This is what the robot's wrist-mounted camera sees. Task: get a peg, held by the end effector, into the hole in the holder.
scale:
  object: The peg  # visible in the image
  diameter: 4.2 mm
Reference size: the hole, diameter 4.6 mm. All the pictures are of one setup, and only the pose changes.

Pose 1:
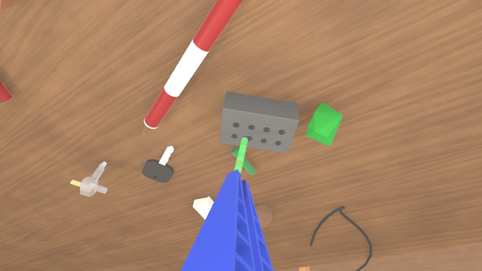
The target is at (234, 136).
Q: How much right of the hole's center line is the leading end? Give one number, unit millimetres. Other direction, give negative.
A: 7.4
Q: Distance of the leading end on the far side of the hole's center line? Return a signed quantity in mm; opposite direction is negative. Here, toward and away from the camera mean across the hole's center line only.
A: -4.4
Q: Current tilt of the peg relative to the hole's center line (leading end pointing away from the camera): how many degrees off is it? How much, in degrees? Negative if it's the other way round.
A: 3.8
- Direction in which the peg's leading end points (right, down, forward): [0.15, -0.60, 0.78]

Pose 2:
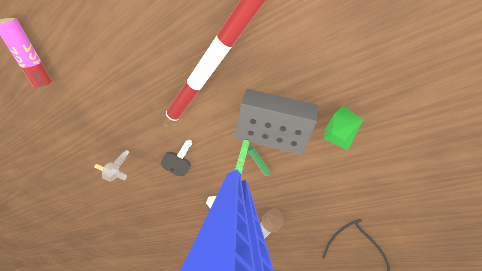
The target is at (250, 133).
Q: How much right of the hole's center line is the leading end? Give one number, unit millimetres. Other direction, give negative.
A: -1.1
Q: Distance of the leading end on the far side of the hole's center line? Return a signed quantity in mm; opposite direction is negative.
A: -0.1
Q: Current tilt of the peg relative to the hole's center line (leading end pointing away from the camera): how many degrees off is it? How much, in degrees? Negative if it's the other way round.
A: 5.5
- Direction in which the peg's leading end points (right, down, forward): [0.17, -0.56, 0.81]

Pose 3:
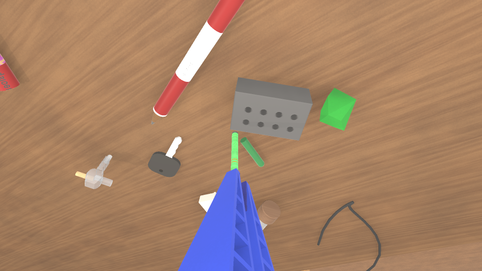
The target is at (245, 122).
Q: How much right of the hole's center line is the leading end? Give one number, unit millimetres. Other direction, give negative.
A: -6.1
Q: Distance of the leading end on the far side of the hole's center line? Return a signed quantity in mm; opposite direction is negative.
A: 2.5
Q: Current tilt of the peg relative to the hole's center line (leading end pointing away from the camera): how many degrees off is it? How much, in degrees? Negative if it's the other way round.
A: -1.8
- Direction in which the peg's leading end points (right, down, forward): [-0.01, -0.67, 0.75]

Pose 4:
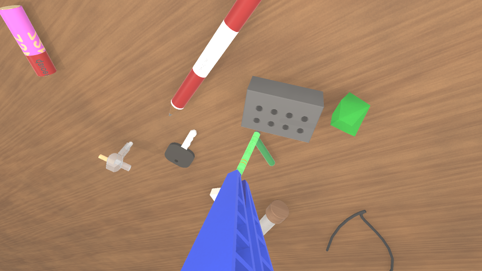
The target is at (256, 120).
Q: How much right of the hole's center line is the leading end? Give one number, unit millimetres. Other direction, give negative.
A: 2.9
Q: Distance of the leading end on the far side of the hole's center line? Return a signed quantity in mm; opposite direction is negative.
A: -2.4
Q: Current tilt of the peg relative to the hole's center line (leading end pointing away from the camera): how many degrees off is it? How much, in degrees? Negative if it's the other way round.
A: -9.4
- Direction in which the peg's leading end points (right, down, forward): [0.37, -0.69, 0.62]
